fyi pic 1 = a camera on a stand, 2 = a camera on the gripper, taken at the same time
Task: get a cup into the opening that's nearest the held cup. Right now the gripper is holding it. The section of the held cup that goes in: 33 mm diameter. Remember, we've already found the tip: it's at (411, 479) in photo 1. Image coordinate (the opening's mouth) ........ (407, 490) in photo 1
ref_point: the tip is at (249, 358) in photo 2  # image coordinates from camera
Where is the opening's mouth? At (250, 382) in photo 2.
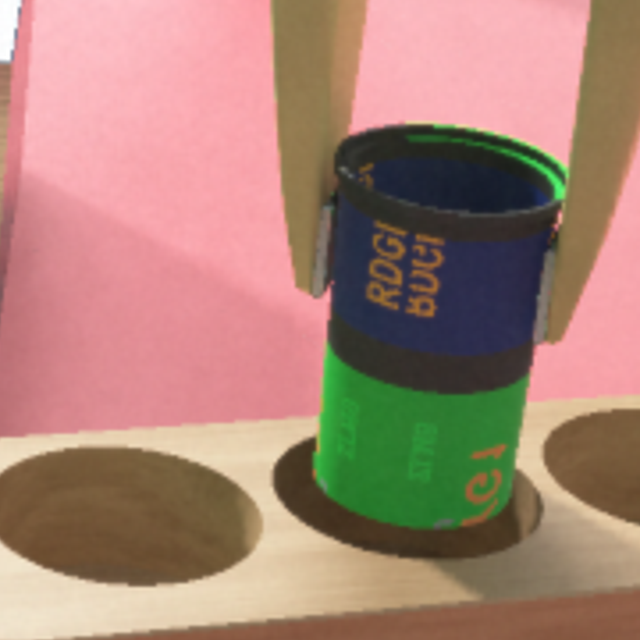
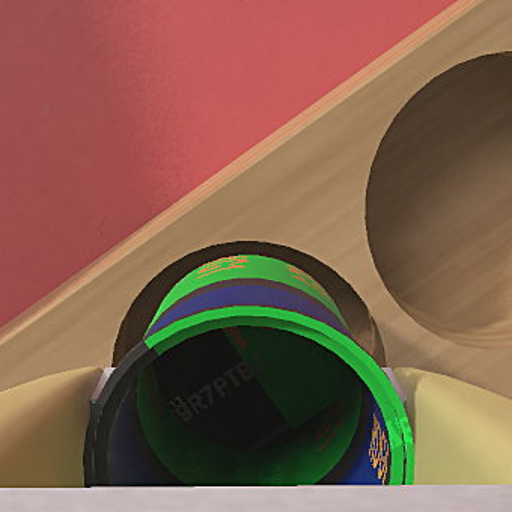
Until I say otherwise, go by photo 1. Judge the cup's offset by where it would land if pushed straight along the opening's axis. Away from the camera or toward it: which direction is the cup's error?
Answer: Away from the camera.

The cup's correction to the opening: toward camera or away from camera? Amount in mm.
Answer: Toward camera, 4 mm.

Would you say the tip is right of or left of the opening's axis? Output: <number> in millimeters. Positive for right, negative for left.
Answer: 0
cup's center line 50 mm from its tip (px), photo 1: (448, 204)
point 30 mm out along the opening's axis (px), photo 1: (429, 327)
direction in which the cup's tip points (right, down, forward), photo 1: [-0.09, 0.93, 0.36]
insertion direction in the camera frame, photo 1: [-0.09, 0.93, 0.36]
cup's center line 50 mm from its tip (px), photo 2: (250, 454)
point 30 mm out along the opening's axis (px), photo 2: (251, 436)
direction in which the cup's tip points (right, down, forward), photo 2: [-0.07, -0.39, 0.92]
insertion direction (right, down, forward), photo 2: [-0.07, -0.39, 0.92]
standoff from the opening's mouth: 0 mm
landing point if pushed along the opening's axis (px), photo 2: (249, 358)
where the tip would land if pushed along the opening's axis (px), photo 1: (411, 480)
